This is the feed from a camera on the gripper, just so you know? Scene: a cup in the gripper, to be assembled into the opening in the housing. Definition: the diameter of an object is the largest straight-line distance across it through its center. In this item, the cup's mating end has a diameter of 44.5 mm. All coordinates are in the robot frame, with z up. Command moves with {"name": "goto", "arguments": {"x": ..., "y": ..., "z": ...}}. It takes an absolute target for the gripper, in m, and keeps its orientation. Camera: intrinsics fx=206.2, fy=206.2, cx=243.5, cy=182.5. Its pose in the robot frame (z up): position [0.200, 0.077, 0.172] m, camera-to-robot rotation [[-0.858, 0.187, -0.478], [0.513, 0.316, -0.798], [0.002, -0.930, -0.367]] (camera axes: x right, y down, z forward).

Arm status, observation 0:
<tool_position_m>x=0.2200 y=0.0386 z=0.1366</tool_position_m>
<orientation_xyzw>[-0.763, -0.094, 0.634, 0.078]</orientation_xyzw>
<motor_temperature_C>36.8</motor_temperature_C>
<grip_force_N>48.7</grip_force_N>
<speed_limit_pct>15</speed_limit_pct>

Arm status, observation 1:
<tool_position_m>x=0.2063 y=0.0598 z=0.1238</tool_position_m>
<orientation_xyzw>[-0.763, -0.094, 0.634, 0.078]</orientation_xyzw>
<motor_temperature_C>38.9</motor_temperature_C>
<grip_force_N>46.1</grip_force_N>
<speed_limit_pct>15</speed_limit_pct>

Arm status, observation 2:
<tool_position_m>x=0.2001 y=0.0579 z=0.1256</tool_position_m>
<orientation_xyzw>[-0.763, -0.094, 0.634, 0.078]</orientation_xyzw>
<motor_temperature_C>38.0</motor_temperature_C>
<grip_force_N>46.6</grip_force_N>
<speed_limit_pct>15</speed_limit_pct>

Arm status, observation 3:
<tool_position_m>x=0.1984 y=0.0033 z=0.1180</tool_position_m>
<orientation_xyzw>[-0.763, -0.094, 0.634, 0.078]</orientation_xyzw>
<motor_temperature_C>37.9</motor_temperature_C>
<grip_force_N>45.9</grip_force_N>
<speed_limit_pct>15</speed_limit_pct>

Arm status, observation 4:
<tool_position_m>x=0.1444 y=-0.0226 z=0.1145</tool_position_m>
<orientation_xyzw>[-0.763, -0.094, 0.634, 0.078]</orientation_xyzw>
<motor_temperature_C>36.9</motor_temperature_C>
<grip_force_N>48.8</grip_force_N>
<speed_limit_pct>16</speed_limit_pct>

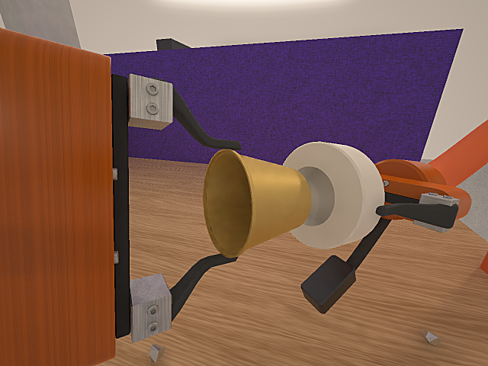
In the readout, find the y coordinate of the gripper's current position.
-0.0226 m
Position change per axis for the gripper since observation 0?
x=-0.0756 y=-0.0612 z=-0.0221
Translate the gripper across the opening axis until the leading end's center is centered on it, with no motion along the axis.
{"name": "goto", "arguments": {"x": 0.1444, "y": -0.0229, "z": 0.1146}}
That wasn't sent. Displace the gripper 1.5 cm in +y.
{"name": "goto", "arguments": {"x": 0.1444, "y": -0.0076, "z": 0.1145}}
